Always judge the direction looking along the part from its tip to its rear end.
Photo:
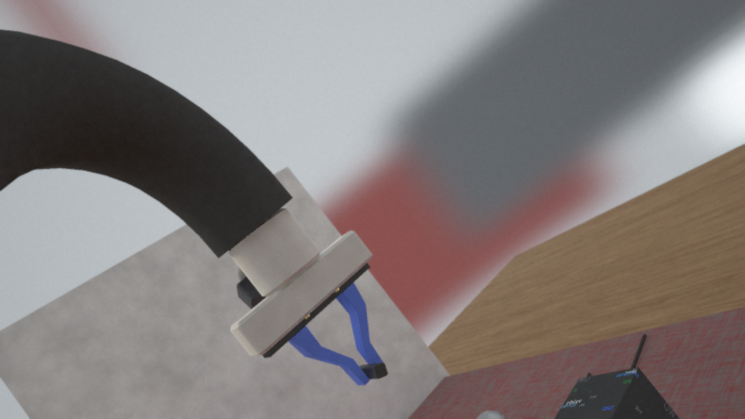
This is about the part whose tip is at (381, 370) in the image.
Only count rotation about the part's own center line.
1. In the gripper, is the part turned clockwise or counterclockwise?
Clockwise

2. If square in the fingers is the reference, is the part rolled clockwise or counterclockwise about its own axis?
Clockwise

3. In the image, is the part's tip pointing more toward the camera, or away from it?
Toward
